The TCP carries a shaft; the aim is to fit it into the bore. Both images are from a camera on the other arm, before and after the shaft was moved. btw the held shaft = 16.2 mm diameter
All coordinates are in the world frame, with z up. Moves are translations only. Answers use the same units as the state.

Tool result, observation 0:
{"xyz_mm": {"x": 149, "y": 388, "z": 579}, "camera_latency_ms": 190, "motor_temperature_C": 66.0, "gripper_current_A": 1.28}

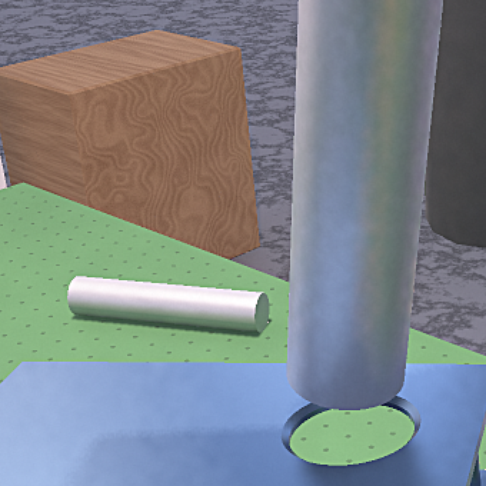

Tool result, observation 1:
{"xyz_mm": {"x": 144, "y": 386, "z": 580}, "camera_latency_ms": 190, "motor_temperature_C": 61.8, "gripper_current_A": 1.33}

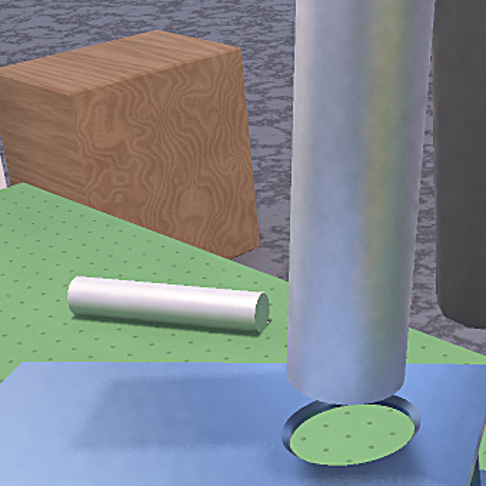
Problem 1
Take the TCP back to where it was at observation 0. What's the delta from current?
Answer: {"x": 5, "y": 2, "z": -1}
